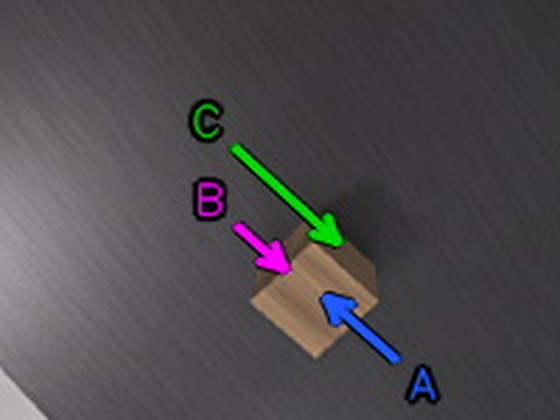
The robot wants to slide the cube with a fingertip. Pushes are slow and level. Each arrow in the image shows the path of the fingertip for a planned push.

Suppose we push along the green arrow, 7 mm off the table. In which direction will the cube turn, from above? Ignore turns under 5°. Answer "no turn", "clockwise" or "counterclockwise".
clockwise
